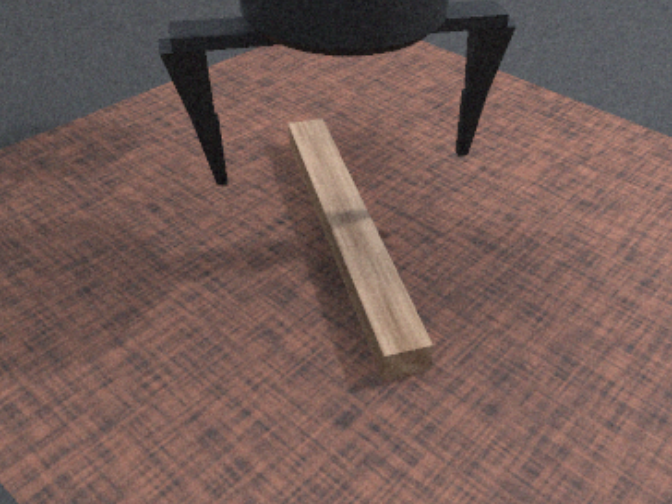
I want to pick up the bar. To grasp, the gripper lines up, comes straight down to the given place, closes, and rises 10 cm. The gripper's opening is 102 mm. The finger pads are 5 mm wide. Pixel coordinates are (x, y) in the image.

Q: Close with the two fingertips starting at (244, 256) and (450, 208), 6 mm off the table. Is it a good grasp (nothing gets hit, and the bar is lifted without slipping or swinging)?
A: Yes
